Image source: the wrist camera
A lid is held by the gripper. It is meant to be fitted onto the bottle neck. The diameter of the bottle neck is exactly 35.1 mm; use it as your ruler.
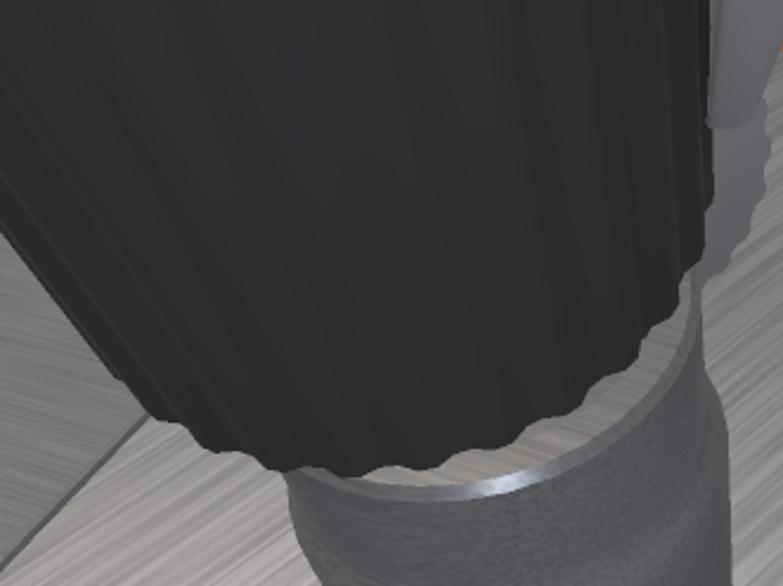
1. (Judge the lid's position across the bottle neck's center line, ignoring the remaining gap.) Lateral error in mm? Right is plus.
-2.5 mm

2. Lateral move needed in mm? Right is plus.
2.5 mm

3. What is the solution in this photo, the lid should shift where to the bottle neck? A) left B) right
B

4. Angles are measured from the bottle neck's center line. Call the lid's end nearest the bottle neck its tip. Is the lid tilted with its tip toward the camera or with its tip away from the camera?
It's tilted 5° with its tip away from the camera.
